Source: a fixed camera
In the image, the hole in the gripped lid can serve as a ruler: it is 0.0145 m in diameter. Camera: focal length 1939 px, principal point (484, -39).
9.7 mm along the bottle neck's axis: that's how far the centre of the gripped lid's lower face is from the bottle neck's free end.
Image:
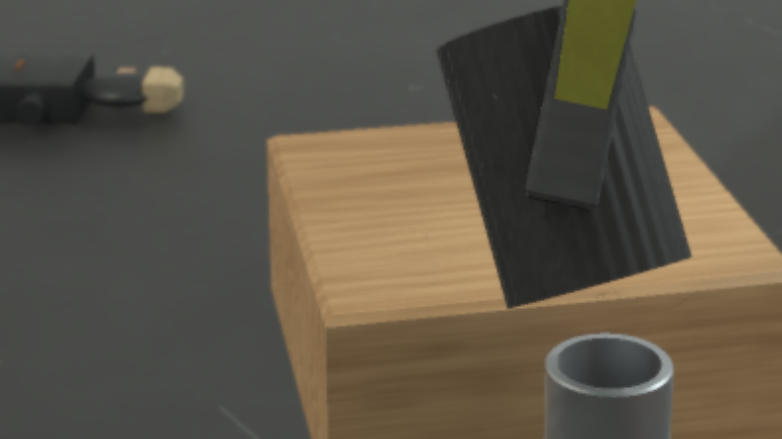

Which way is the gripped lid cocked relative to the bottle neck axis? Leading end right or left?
right
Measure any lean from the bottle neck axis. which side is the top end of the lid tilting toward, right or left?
left
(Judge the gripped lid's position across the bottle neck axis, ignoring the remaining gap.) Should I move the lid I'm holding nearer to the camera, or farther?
I should move it farther.
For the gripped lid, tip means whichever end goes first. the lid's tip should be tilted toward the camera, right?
no
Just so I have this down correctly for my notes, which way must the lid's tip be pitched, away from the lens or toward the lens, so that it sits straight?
Away
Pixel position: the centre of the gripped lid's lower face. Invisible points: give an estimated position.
(599, 282)
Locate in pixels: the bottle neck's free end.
(609, 362)
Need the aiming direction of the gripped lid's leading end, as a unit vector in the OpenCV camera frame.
[0.27, 0.95, -0.15]
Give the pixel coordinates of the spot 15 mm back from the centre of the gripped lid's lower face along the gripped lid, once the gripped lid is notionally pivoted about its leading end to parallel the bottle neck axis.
(603, 145)
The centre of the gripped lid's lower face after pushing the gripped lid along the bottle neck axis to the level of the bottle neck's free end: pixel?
(597, 368)
